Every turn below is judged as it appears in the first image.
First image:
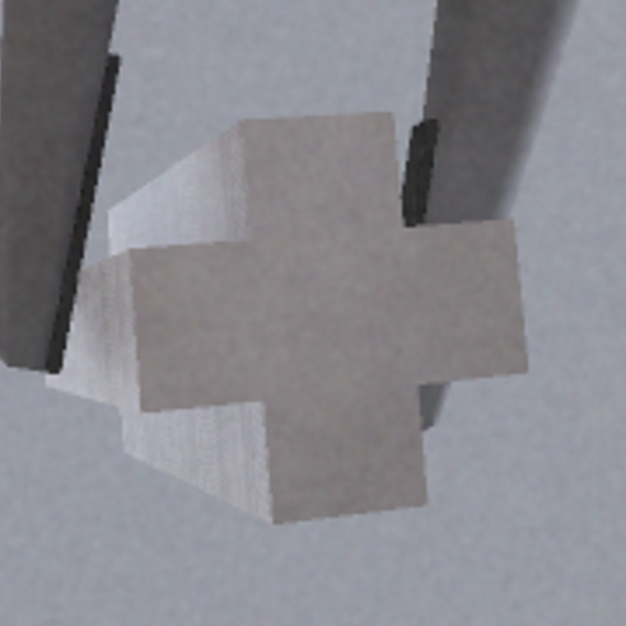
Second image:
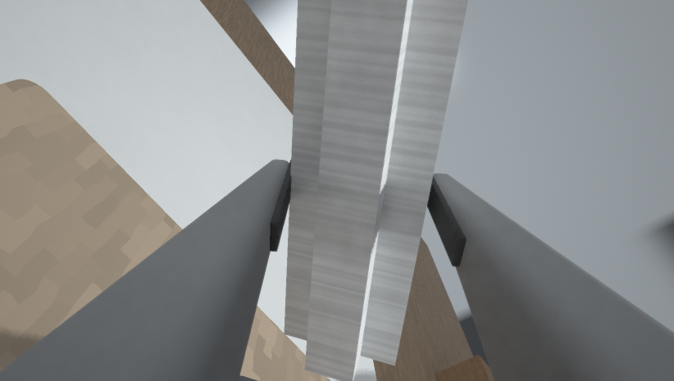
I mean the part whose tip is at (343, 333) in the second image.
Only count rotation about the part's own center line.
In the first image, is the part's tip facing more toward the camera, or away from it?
toward
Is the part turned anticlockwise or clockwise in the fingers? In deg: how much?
anticlockwise, 15°
